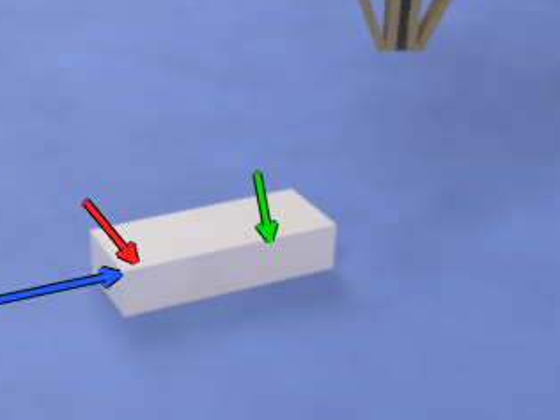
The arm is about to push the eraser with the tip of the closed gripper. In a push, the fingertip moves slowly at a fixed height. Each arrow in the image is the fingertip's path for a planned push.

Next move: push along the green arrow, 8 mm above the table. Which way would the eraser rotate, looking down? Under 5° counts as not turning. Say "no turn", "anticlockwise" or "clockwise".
clockwise
